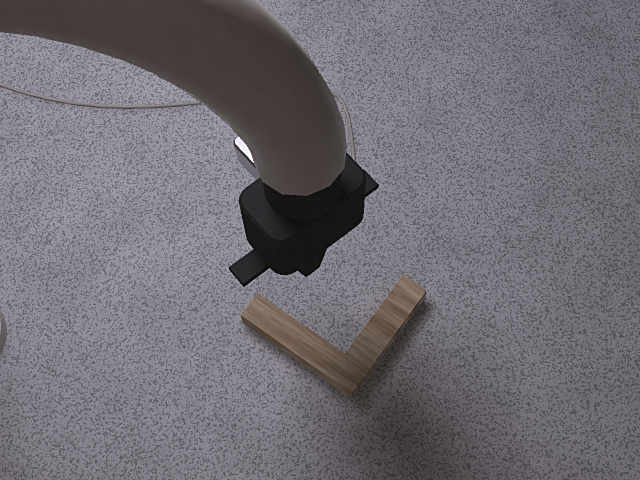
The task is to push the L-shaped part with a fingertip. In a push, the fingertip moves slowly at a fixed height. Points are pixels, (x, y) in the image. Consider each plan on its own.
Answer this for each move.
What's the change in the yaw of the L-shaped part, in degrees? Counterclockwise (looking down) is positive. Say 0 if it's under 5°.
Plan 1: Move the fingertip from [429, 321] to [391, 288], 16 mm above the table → 21
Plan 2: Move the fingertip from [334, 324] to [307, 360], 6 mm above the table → 8
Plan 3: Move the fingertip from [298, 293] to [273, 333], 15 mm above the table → 20
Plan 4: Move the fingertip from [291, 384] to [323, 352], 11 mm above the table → 0
